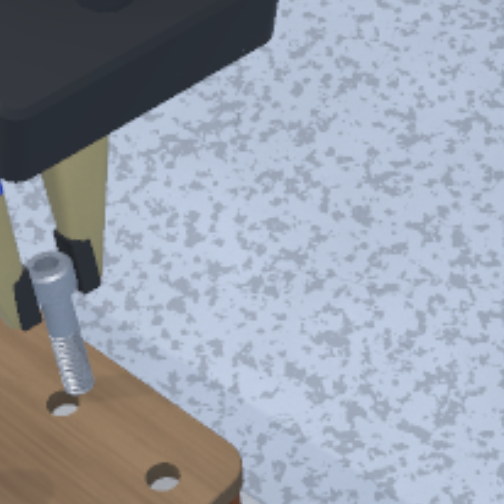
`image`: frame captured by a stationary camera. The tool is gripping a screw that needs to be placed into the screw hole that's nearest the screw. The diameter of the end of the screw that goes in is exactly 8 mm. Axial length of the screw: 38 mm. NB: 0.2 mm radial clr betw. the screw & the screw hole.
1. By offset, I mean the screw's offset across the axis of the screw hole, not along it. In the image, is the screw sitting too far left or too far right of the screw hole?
Right
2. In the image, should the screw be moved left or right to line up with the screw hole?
Left
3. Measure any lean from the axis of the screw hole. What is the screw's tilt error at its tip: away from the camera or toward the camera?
The tip is off by 10° toward the camera.
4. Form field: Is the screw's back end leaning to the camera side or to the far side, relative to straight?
The back end leans 10° to the far side.
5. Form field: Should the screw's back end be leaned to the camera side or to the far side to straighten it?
The back end should be leaned 10° to the camera side.
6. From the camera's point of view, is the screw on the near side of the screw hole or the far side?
The far side.
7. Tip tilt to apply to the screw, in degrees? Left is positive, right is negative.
+2°
